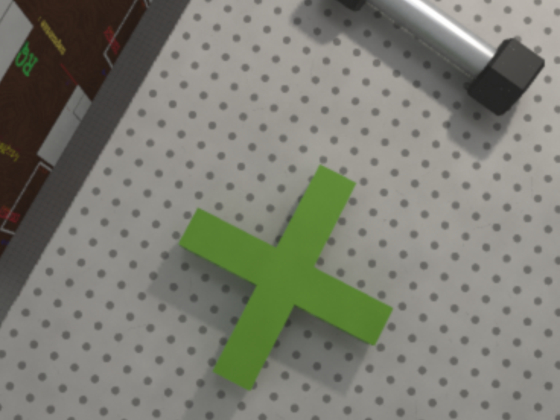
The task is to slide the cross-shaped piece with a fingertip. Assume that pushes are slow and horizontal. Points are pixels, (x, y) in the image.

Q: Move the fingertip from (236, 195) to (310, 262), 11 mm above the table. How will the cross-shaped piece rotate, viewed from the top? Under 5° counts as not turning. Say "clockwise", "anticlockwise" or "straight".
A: clockwise
